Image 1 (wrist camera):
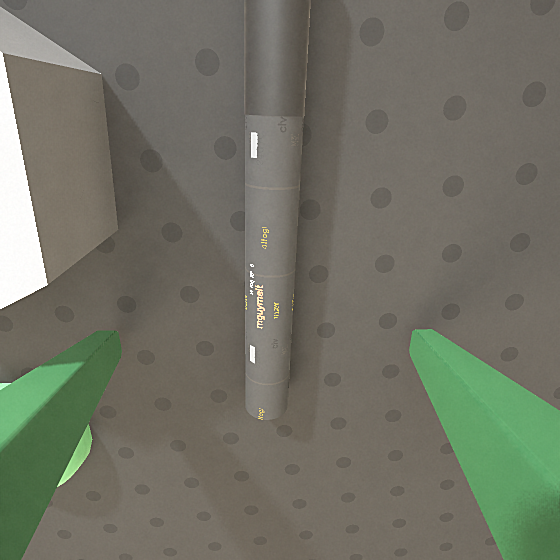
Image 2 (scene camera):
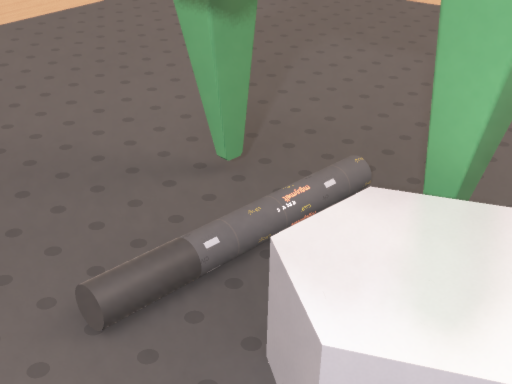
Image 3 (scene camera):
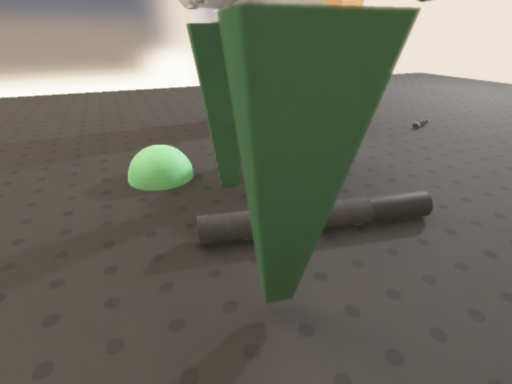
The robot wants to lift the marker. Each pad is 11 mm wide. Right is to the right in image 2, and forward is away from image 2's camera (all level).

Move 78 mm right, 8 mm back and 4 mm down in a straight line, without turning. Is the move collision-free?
No
